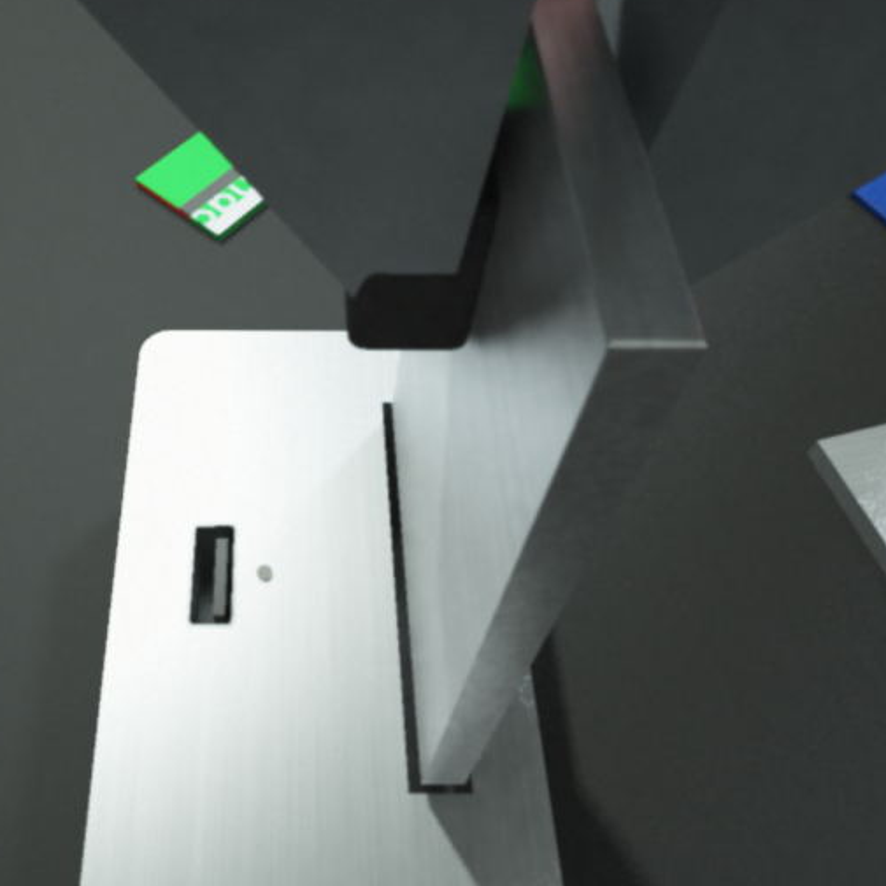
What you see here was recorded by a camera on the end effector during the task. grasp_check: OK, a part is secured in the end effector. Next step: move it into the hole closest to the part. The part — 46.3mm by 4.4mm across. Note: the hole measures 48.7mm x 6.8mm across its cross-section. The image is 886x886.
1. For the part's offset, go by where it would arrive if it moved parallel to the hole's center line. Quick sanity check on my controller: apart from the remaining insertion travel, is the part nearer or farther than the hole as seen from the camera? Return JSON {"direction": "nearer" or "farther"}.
{"direction": "nearer"}

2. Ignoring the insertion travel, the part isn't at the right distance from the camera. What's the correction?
Move it farther from the camera.
